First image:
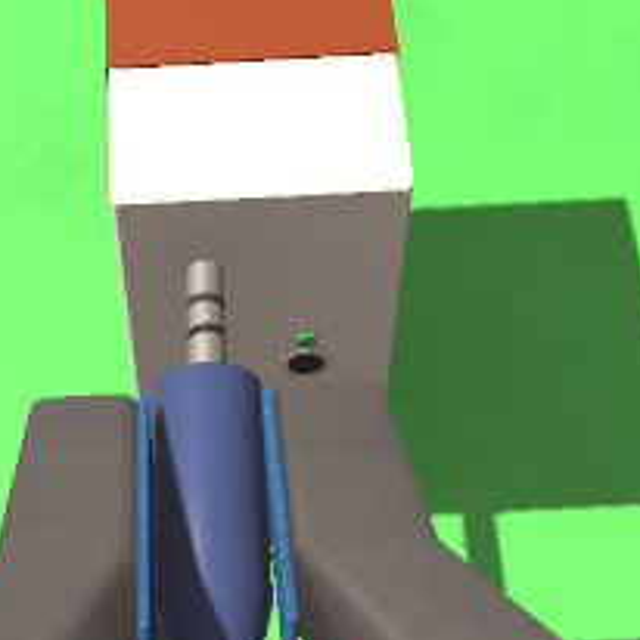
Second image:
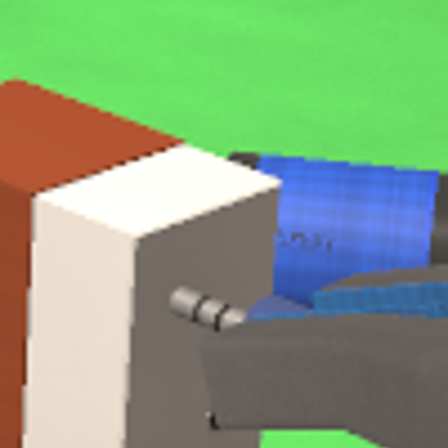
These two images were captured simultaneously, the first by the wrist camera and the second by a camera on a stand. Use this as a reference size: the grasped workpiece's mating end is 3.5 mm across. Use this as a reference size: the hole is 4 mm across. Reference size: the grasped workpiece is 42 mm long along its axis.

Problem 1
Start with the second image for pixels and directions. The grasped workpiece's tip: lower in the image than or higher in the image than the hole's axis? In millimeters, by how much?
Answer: higher, 11.0 mm

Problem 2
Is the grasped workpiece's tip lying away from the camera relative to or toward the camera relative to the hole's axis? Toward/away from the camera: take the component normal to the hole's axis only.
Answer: toward

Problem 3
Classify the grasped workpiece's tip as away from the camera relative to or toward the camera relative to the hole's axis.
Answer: toward

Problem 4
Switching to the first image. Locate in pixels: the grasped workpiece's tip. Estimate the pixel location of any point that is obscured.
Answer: (204, 267)

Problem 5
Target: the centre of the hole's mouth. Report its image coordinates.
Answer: (306, 364)

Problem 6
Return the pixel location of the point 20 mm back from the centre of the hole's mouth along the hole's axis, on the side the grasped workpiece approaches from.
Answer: (320, 535)

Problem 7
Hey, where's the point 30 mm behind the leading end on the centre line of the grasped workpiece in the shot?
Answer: (212, 550)

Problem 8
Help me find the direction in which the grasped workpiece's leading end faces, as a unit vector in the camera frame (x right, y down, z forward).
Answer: [0.01, -0.83, 0.55]

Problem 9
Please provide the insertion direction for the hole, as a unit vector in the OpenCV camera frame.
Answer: [-0.01, -0.84, 0.55]

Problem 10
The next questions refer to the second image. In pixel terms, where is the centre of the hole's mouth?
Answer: (220, 415)

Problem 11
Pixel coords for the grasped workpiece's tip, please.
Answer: (176, 299)

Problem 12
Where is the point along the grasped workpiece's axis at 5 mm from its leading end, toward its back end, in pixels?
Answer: (206, 312)

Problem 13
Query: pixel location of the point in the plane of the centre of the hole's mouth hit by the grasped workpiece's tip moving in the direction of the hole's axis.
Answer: (175, 299)

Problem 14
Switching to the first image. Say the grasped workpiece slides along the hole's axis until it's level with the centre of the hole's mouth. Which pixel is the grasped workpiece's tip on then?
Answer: (204, 265)
